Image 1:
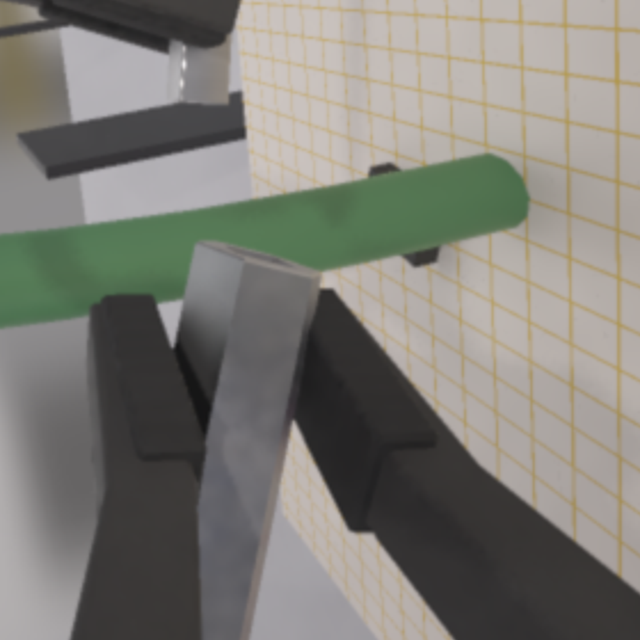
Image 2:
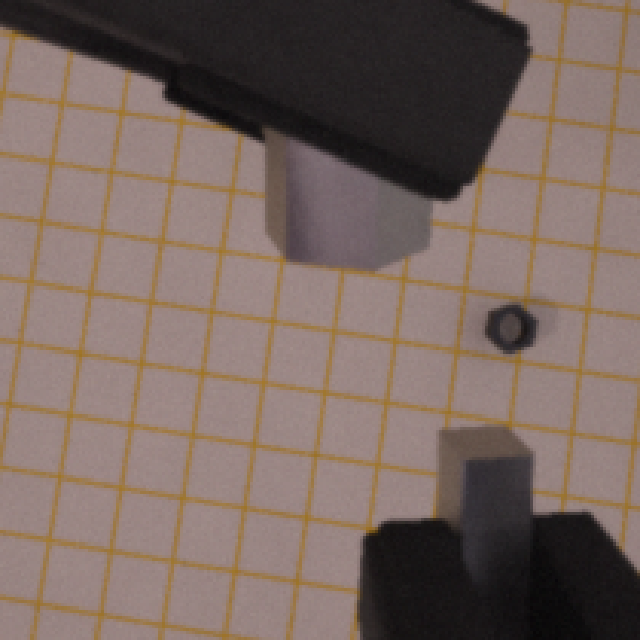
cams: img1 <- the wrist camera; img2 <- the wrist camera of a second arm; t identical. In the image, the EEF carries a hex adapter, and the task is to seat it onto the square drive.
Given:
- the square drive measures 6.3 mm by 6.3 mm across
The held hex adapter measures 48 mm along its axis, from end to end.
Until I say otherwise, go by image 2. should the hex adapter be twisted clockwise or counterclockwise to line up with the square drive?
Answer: clockwise
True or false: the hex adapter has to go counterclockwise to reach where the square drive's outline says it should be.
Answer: False.
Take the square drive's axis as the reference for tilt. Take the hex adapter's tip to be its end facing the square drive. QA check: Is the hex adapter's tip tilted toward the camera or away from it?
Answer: The tip is tilted 9° away from the camera.
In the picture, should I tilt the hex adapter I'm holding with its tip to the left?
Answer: No
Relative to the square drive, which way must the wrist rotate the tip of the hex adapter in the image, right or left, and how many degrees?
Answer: Right, 2 degrees
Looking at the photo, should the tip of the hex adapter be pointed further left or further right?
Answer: It should be pointed further right.
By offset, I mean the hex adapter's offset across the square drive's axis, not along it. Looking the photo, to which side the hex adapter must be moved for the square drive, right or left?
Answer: Right
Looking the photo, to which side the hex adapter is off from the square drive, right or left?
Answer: Left
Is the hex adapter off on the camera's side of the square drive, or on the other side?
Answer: the other side
